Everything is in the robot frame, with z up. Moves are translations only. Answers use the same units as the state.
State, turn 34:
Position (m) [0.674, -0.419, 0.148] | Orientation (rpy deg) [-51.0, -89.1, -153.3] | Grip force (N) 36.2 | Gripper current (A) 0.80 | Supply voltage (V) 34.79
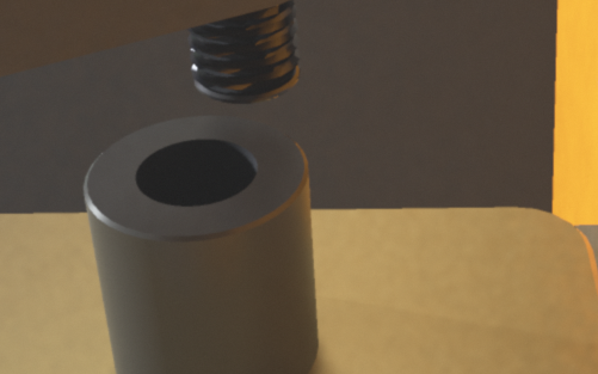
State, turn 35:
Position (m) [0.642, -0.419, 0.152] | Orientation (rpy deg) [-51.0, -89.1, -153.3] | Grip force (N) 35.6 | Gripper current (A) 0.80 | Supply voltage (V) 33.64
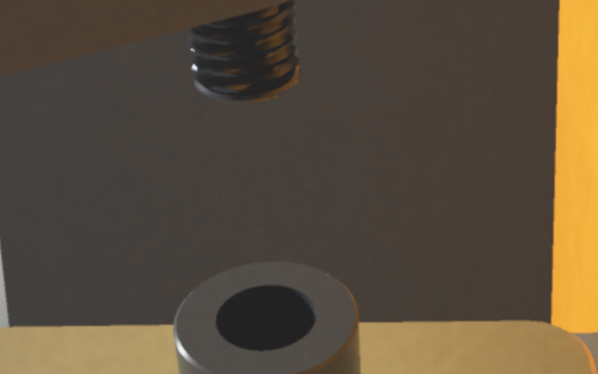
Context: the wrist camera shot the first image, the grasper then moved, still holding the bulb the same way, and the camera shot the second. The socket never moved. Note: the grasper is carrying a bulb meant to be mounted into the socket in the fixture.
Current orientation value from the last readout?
[-51.0, -89.1, -153.3]

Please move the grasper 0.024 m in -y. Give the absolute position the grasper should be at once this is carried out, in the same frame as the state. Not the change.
[0.642, -0.443, 0.152]

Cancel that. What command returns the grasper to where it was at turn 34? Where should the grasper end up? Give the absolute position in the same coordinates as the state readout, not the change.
[0.674, -0.419, 0.148]
